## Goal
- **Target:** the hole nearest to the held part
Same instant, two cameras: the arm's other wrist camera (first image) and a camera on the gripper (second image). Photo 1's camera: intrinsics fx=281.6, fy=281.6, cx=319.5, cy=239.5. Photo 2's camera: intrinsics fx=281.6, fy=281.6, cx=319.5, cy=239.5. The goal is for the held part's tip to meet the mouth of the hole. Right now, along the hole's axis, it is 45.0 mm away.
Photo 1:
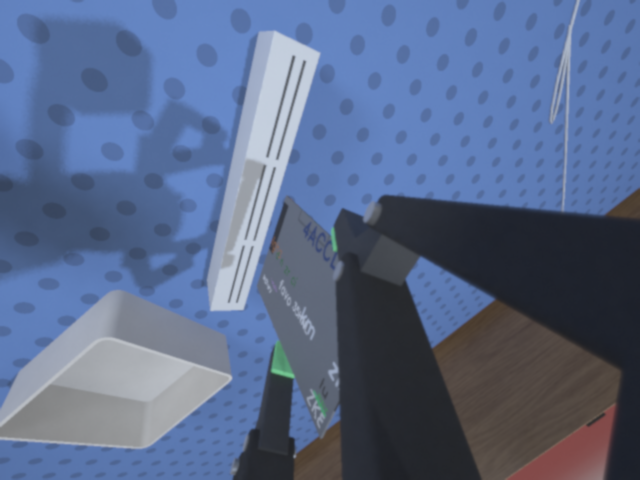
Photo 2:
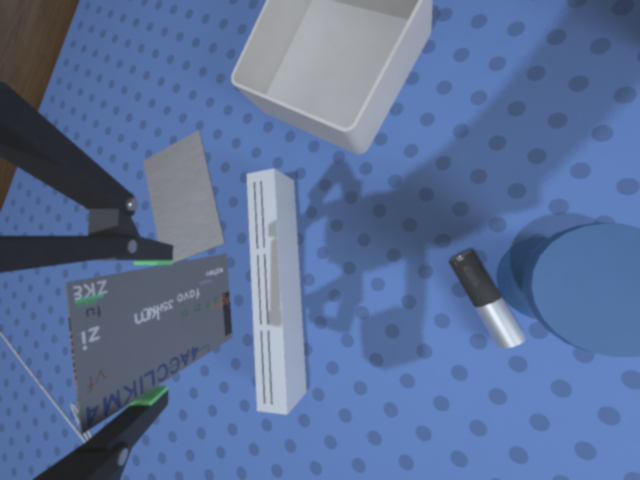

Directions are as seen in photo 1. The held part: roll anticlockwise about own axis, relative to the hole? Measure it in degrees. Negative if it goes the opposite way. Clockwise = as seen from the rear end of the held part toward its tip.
-3.9

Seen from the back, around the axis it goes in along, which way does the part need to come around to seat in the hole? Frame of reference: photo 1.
Counterclockwise

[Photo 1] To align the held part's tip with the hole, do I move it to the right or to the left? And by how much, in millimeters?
Left, 0.1 mm

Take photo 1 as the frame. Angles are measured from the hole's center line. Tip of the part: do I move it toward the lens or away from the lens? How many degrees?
Toward the lens, 6.4°

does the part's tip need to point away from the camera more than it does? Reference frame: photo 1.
no

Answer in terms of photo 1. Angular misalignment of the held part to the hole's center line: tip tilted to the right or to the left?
Left

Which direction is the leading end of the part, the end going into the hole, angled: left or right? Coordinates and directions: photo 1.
left

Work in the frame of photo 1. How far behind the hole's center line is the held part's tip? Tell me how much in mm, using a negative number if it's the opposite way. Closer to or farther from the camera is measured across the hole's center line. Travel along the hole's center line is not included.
0.1
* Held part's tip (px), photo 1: (271, 242)
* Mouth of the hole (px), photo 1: (254, 204)
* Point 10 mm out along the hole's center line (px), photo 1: (257, 212)
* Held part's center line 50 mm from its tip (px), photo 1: (306, 298)
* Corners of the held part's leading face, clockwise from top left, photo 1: (285, 197), (286, 197), (258, 283), (257, 283)
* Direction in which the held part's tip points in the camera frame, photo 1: [-0.41, -0.43, 0.81]
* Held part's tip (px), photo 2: (229, 295)
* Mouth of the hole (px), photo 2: (266, 288)
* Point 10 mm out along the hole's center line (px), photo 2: (259, 290)
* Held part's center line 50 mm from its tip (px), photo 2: (161, 323)
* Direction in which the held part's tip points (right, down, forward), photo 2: [0.33, -0.07, 0.94]
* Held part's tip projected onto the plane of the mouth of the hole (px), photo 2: (266, 288)
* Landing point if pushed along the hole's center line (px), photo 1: (254, 204)
